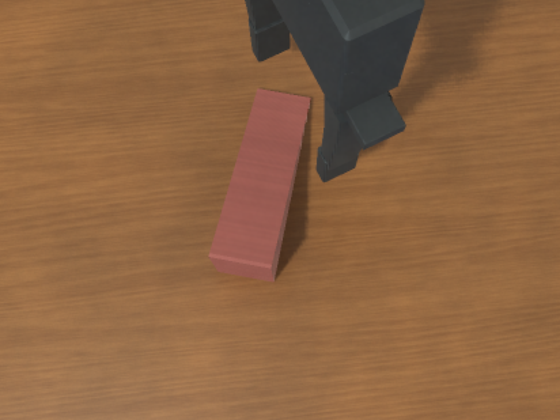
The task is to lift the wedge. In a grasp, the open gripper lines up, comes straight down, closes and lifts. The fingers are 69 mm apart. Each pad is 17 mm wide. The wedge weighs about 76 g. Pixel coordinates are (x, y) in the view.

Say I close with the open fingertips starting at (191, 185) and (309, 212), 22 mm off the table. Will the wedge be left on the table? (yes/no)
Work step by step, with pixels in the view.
Way in: clear.
The fingers overlap it by 9 mm from their tips.
Width at the pads: 33 mm
Once gripped, the pads press on it head-on.
Weight: about 76 g
Center of mass: (258, 202), 2 mm horizontally from the middle of where it's gripped
The pads can hold that.
Answer: no
